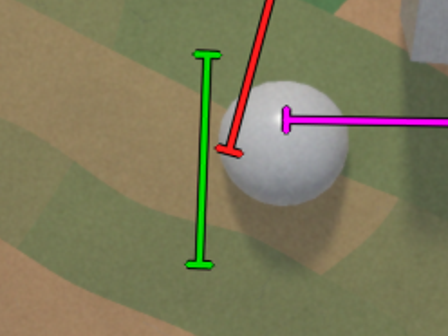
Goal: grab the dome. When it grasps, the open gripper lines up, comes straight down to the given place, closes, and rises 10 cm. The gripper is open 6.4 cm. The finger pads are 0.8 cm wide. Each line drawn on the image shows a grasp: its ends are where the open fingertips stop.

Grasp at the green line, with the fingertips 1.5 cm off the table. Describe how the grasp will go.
The fingers miss it, and close on air.
